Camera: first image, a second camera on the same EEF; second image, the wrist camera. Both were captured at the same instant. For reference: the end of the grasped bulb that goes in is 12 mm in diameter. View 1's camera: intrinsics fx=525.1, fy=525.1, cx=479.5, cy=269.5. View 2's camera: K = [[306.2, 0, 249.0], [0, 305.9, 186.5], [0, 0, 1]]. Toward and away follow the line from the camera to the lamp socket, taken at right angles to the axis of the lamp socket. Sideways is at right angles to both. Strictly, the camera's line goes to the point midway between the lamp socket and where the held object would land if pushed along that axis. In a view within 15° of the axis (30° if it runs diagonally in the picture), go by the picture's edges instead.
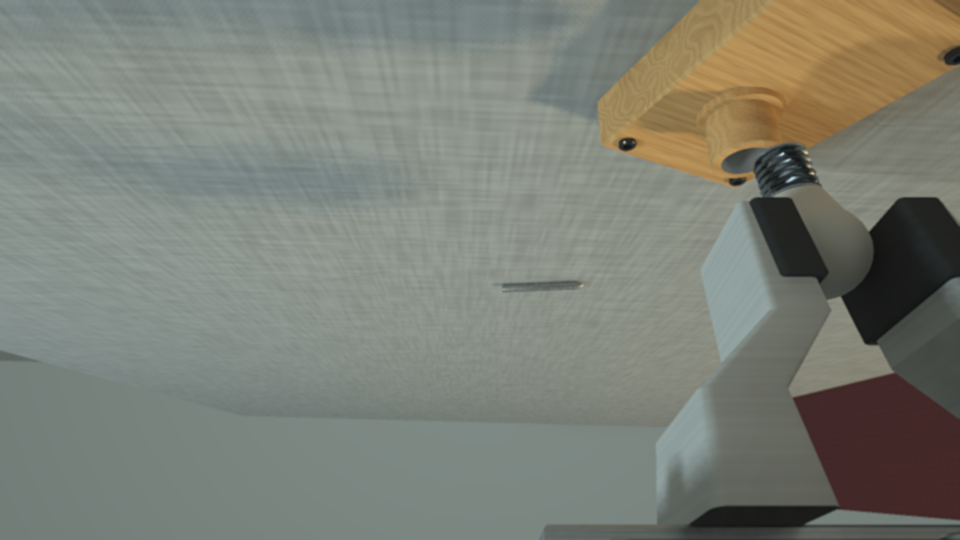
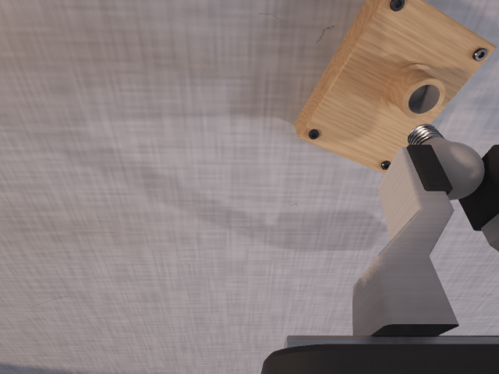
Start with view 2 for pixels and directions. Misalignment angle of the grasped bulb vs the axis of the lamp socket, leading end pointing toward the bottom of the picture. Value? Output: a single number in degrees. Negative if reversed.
-5.1

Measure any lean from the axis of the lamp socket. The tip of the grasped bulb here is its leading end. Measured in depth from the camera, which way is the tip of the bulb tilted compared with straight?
Away from the camera

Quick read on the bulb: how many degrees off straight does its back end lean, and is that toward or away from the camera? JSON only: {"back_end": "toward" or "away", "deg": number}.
{"back_end": "toward", "deg": 2.3}

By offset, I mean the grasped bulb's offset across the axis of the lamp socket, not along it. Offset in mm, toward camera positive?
-8 mm

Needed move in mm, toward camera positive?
8 mm

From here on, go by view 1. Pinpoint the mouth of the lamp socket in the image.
(746, 161)

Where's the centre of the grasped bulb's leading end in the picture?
(778, 156)

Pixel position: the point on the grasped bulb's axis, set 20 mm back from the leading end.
(804, 230)

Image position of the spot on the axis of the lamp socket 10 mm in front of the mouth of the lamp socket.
(753, 194)

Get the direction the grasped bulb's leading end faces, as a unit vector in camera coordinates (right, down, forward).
[-0.06, -0.91, 0.41]

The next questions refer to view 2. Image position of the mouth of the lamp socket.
(423, 99)

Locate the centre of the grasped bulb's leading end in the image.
(421, 135)

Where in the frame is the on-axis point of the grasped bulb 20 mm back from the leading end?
(441, 162)

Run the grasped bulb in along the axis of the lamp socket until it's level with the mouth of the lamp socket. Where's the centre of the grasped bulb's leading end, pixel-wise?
(413, 128)

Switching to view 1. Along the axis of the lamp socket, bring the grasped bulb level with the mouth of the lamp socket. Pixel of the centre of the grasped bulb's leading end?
(772, 130)
